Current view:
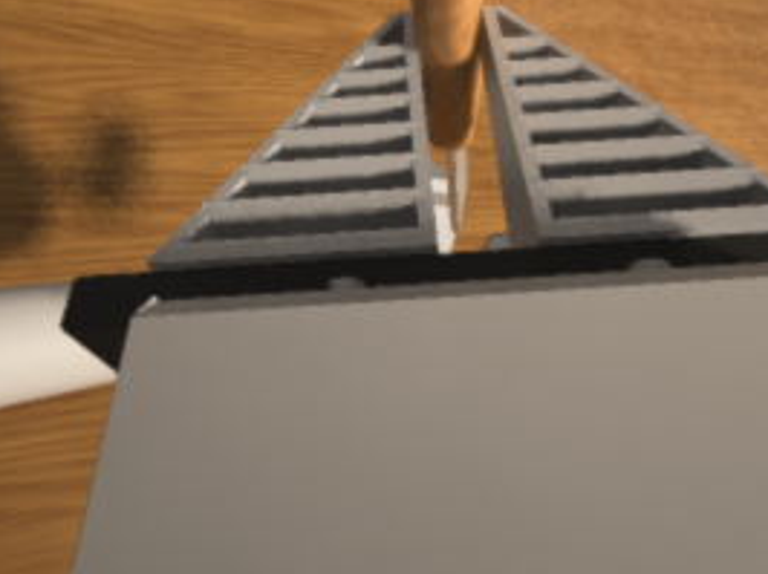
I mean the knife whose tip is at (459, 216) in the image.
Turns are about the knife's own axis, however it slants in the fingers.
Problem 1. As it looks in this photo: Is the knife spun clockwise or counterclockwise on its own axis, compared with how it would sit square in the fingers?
Clockwise
